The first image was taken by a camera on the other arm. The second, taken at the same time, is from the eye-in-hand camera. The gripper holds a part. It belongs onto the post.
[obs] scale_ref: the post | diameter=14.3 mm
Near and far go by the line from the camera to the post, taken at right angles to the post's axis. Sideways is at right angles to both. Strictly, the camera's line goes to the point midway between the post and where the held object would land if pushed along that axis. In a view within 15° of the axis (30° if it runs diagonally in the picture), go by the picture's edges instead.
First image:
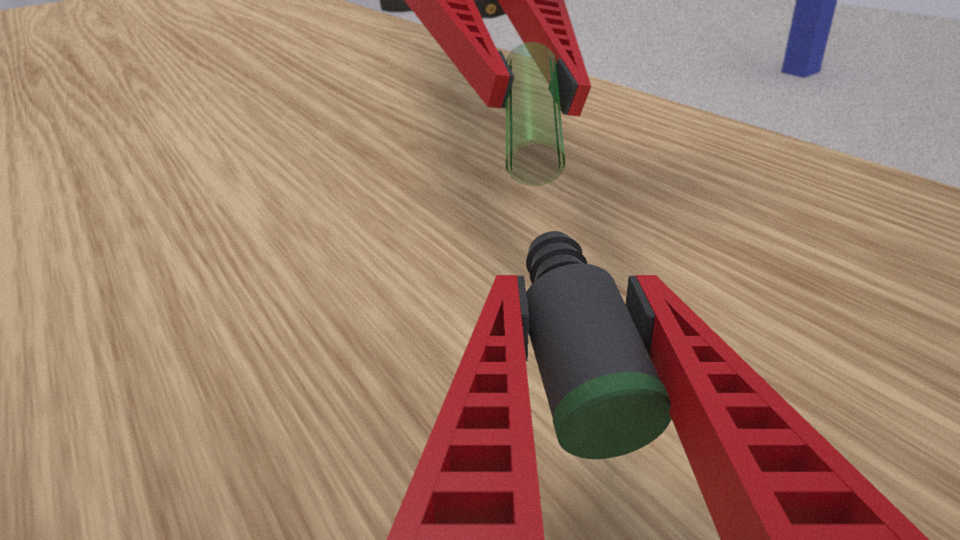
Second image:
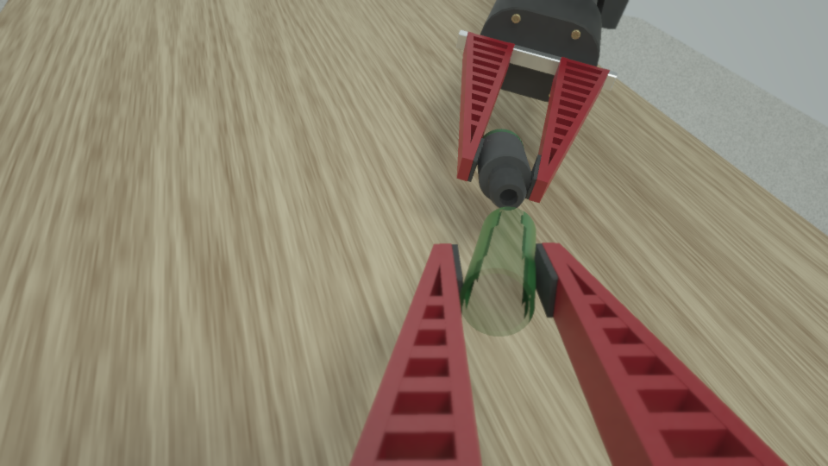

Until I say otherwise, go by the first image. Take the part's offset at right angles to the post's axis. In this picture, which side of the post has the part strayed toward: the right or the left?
It has strayed toward the right.

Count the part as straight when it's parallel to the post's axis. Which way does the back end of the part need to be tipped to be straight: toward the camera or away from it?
The back end needs to be tipped away from the camera.

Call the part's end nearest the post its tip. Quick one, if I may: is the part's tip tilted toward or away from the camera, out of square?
Away

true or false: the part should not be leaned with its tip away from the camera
true

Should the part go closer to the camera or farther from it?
Farther

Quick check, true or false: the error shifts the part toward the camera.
True

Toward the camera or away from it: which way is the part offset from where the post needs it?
Toward

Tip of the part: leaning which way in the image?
Left

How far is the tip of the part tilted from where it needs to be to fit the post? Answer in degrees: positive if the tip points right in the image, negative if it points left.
-12°
